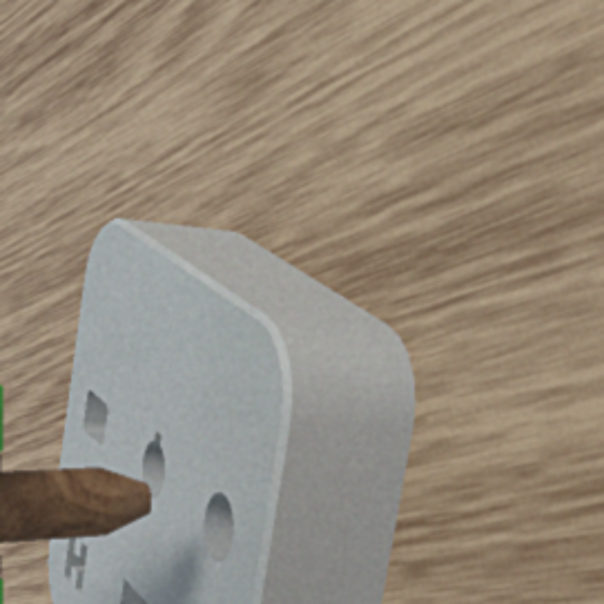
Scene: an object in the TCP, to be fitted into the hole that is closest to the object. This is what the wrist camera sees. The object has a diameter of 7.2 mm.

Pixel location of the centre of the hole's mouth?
[218, 527]
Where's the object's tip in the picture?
[147, 498]
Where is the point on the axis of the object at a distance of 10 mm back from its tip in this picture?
[40, 505]
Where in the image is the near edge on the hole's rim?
[233, 527]
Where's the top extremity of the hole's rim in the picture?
[218, 492]
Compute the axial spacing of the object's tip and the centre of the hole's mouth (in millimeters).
7.3
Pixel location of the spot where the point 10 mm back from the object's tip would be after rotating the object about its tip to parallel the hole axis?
[43, 498]
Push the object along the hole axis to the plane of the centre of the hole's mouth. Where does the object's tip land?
[218, 499]
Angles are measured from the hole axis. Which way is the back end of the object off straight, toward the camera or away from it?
Away from the camera, by 7°.
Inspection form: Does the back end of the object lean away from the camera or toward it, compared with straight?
The back end leans 7° away from the camera.
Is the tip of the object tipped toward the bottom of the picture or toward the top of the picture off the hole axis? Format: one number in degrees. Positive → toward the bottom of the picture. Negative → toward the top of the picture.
-4
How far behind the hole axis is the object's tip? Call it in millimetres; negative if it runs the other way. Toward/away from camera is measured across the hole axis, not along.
0.0
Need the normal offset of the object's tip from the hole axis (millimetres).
3.0
